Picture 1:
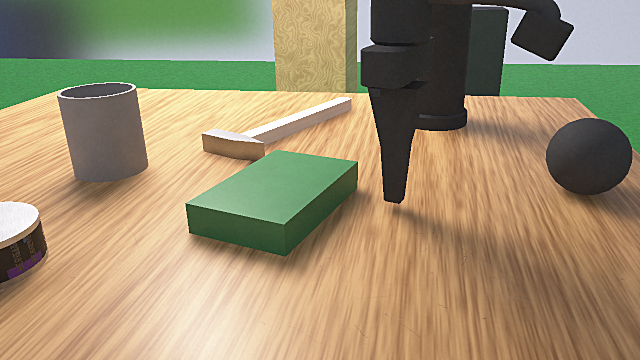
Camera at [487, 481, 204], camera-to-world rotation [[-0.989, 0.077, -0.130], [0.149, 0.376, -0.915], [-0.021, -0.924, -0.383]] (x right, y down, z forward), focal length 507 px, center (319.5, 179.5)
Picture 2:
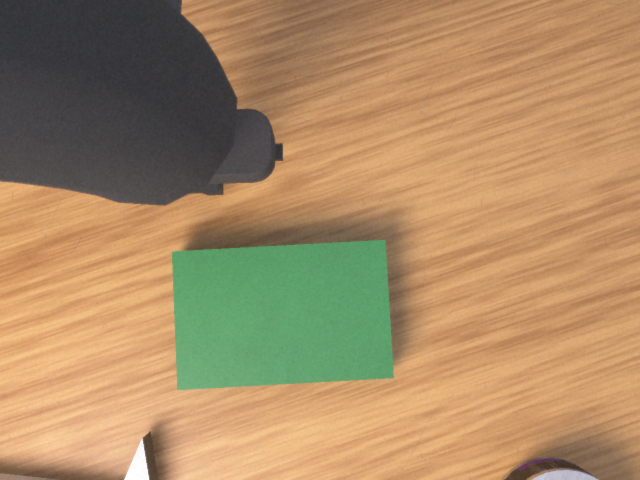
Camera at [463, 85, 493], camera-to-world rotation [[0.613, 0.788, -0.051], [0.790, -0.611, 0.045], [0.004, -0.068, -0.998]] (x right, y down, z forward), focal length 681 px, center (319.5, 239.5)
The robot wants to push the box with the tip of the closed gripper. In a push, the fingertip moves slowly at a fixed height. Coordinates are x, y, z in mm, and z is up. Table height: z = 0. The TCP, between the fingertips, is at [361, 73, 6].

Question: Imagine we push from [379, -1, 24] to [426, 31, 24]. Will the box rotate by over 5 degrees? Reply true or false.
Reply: false
